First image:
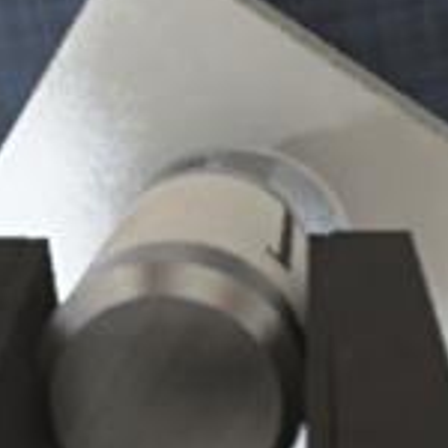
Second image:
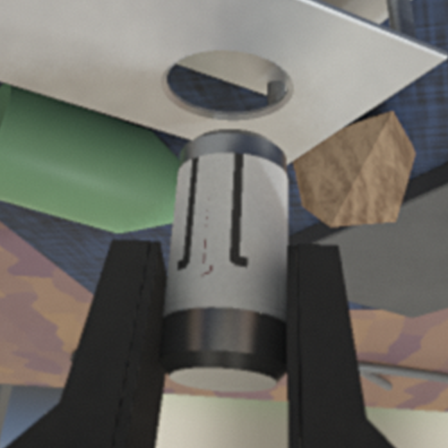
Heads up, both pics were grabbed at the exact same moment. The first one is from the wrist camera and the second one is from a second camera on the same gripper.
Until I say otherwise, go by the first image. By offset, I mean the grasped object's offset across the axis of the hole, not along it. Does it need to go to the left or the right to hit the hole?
right
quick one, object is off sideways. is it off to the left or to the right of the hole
to the left
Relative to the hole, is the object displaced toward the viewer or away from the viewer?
Toward the viewer
